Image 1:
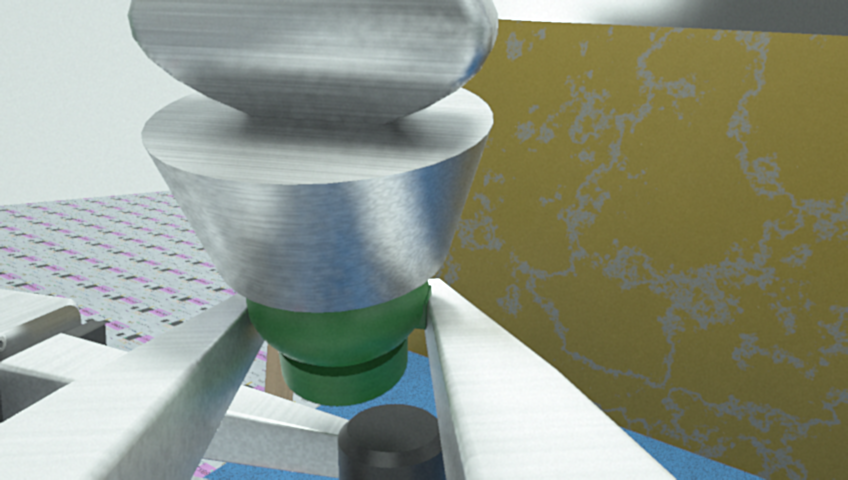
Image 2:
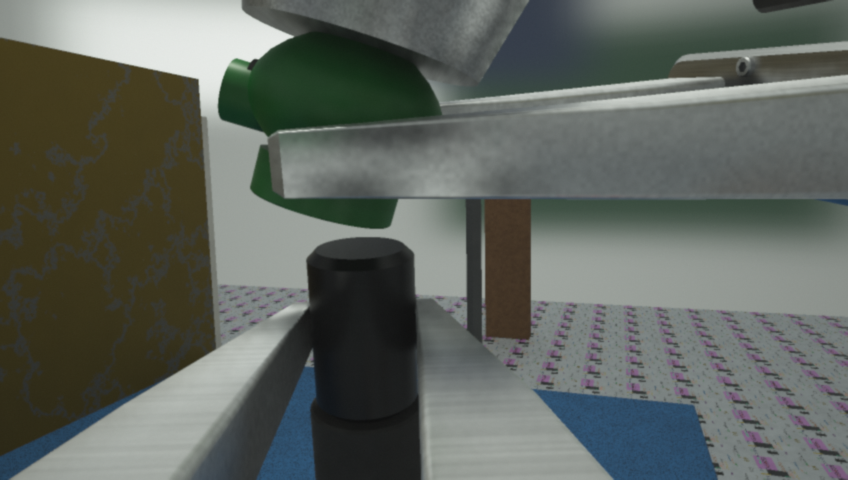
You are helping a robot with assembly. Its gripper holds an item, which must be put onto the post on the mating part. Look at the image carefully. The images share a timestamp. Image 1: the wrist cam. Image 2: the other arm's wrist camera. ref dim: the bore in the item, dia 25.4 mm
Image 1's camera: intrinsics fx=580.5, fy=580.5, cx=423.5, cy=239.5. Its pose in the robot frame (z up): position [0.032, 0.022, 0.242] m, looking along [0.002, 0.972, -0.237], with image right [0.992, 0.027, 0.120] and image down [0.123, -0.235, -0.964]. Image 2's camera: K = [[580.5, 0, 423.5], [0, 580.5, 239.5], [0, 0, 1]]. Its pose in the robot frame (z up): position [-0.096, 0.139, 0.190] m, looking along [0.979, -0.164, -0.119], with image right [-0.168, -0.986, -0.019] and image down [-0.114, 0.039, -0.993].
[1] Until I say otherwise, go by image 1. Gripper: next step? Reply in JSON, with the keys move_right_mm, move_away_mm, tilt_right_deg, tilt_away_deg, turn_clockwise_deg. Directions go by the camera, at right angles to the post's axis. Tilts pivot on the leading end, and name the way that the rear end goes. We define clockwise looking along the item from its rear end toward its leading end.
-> {"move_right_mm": 10.0, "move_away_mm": -8.9, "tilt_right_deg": 2, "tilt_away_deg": 18, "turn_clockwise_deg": 0}
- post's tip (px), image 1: (393, 426)
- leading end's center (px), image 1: (345, 360)
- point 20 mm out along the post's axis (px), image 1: (392, 337)
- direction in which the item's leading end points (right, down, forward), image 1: [0.00, 0.86, 0.51]
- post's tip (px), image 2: (360, 247)
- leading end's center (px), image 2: (321, 206)
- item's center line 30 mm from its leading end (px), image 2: (363, 51)
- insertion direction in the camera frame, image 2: [0.02, 0.97, 0.24]
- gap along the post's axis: 11.4 mm
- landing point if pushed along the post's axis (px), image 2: (325, 263)
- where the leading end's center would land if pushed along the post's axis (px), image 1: (347, 407)
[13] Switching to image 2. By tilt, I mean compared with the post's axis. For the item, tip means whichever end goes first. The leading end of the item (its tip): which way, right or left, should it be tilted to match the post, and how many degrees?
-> Right, 18°
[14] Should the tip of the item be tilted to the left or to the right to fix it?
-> The tip should be tilted to the right.
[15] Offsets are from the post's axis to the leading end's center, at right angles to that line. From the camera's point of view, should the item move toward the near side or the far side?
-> Toward the far side.
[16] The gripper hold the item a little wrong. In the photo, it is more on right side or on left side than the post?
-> Left side
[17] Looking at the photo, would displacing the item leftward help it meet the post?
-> No
